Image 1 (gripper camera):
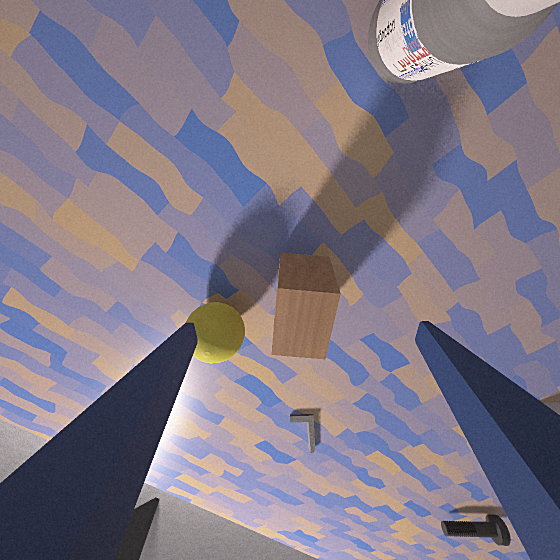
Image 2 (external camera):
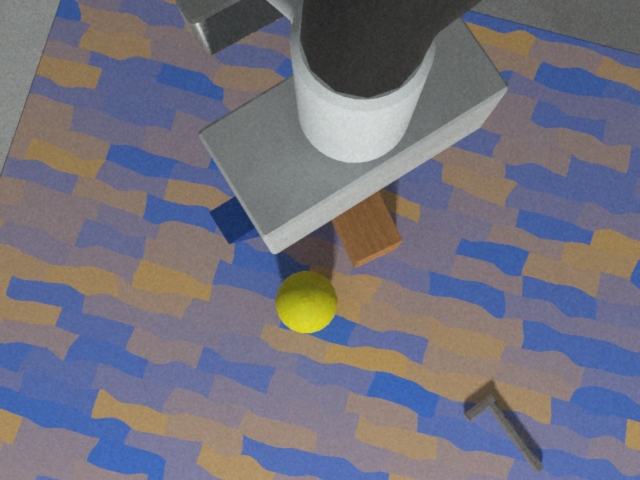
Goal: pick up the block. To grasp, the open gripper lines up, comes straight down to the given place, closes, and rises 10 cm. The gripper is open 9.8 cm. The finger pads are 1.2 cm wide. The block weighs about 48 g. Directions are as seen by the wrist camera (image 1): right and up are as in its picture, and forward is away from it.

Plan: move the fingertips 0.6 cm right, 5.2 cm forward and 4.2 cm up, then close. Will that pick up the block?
No

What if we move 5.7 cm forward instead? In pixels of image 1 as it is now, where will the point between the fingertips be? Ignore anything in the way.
[296, 314]

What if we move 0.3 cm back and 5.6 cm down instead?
[305, 460]

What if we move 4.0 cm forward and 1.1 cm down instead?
[298, 337]

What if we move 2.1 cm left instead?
[258, 330]

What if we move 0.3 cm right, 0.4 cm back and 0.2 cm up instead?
[312, 328]

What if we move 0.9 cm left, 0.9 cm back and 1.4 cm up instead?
[284, 300]
